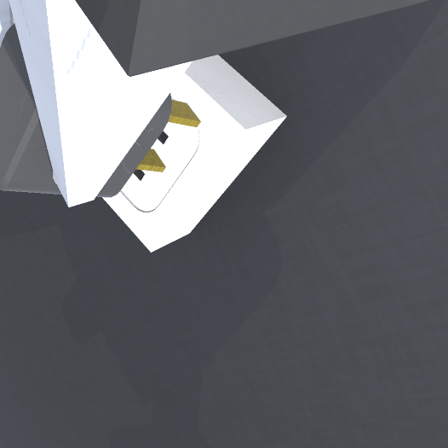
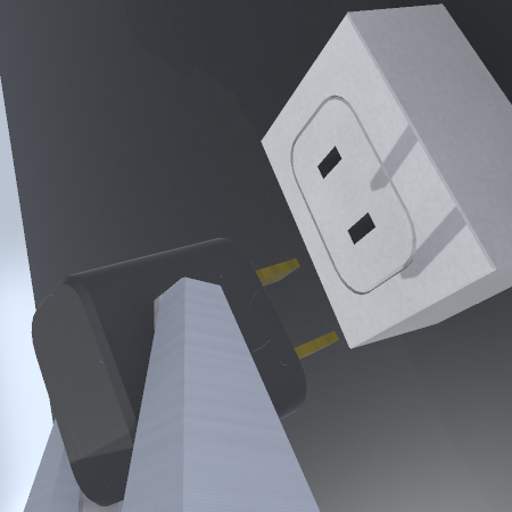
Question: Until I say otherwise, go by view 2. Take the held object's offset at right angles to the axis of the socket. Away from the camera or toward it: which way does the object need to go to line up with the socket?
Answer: toward
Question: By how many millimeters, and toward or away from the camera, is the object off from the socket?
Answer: 6 mm away from the camera.
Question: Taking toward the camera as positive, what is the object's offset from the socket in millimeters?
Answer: -6 mm
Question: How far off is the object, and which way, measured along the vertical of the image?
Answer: 16 mm toward the bottom
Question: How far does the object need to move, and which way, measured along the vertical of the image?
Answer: 16 mm toward the top
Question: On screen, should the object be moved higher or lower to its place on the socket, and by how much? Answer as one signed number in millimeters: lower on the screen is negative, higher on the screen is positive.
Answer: +16 mm
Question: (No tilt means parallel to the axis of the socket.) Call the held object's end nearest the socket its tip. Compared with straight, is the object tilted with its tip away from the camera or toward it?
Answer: It's tilted with its tip away from the camera.
